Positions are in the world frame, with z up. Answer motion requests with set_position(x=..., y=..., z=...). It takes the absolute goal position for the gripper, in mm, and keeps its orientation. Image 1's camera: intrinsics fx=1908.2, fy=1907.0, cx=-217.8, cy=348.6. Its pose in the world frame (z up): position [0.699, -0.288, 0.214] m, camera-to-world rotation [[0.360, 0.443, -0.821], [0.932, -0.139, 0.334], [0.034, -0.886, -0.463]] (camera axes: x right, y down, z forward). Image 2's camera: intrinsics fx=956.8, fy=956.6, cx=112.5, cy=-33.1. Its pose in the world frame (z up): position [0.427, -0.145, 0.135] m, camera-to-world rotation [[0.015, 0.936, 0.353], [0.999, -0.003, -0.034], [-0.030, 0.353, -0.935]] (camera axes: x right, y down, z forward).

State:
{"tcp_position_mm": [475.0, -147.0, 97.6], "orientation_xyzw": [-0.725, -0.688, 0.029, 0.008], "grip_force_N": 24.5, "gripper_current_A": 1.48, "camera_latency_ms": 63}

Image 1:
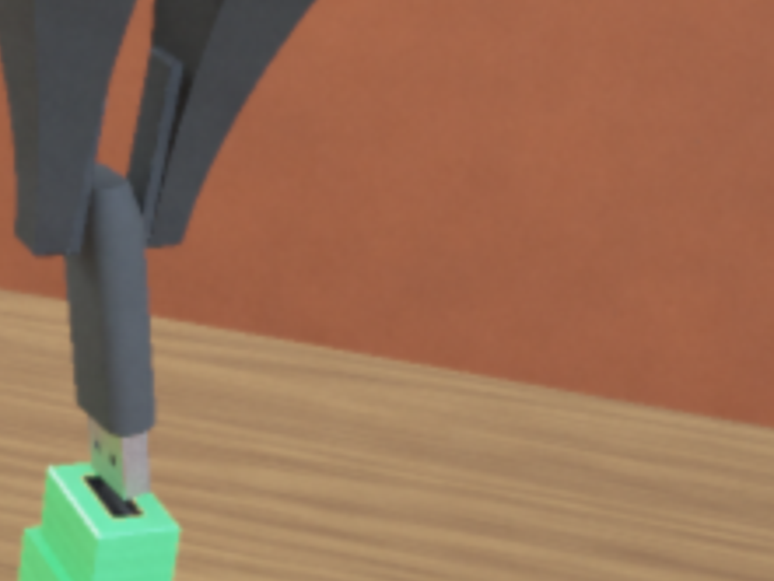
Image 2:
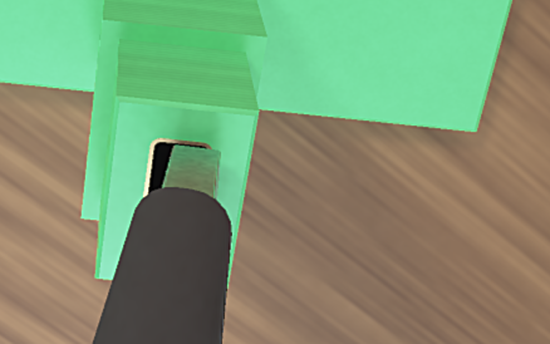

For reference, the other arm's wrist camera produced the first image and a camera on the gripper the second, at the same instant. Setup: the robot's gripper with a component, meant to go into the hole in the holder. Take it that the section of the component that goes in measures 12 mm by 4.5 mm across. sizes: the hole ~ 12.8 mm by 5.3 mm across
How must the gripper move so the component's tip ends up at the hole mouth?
set_position(x=475.9, y=-148.8, z=95.7)

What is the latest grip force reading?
24.5 N

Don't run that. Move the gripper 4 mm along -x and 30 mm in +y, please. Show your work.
Now at [475.0, -147.0, 97.6]
Move by [-4.0, 30.0, 0.0]
x: 475.0 - 4.0 = 471.0
y: -147.0 + 30.0 = -117.0
z: 97.6 + 0.0 = 97.6
Answer: set_position(x=471.0, y=-117.0, z=97.6)
